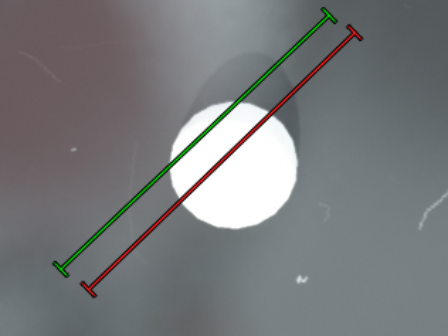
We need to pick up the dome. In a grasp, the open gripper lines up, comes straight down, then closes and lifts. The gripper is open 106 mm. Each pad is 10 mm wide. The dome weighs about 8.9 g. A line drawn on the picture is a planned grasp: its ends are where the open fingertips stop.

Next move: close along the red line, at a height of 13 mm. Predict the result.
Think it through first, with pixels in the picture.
Open fingertips: (88, 289) and (354, 32)
Way in: clear.
The fingers overlap it by 7 mm from their tips.
They meet a corner or a slope.
That's too steep for friction to hold.
Answer: It slips out of the fingers as they lift.
